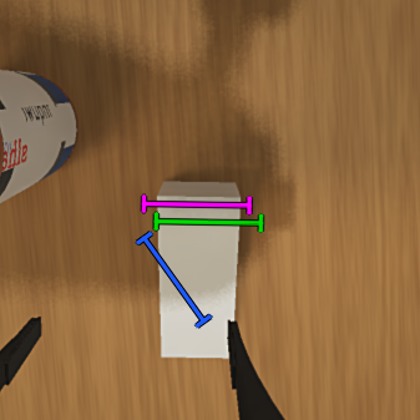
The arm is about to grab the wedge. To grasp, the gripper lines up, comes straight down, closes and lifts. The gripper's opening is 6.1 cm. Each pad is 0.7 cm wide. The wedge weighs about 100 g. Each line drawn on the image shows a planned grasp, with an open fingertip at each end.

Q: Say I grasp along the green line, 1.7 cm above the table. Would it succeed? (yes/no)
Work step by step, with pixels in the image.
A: Open fingertips: [156, 221] and [260, 223]
Way in: clear.
The fingers overlap it by 2.1 cm from their tips.
Width at the pads: 4.3 cm
Once gripped, the pads press on it head-on.
Weight: about 100 g
Center of mass: [198, 252], 1.9 cm horizontally from the middle of where it's gripped
The pads can hold that.
Answer: yes
